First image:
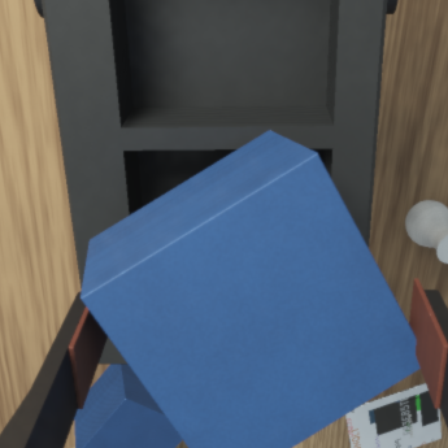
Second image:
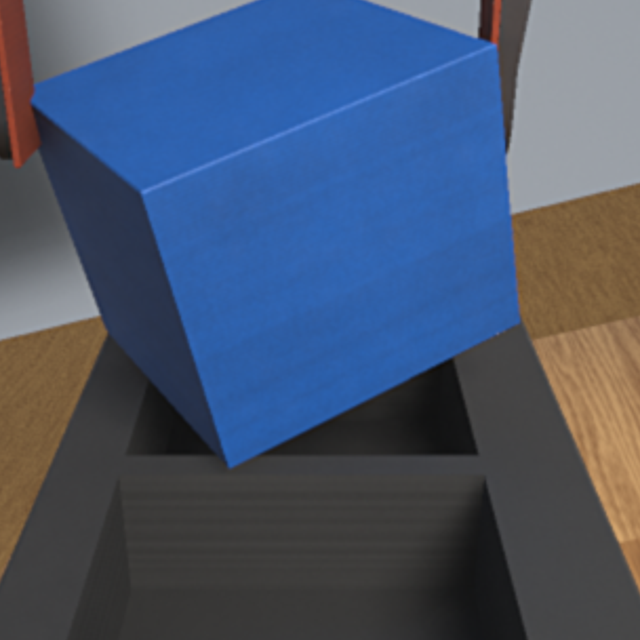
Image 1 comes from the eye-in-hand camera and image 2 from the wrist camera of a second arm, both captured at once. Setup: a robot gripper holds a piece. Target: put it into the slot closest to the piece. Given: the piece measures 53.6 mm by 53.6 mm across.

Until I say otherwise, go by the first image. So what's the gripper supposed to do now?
Tilt the piece's rear end 10 degrees to the left and 11 degrees further from the camera, pivoting on its leading end. Turn it 28 degrees clockwise, as seen from its rear end. Move the piece 1.0 mm to the left and 3.0 mm nearer to the camera. Then guide it straight in.

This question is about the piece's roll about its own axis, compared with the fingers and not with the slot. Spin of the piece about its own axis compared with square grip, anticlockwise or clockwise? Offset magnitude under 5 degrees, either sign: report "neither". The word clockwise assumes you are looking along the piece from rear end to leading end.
anticlockwise
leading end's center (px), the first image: (231, 268)
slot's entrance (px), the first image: (230, 244)
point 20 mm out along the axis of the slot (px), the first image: (227, 278)
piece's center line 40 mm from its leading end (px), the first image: (261, 324)
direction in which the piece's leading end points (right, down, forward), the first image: [-0.18, -0.27, 0.95]
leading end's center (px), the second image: (299, 327)
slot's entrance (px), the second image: (304, 382)
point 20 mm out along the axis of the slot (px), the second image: (303, 271)
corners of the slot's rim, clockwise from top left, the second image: (166, 324), (444, 325), (479, 456), (124, 456)
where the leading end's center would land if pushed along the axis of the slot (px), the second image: (300, 375)
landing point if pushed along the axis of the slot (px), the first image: (232, 253)
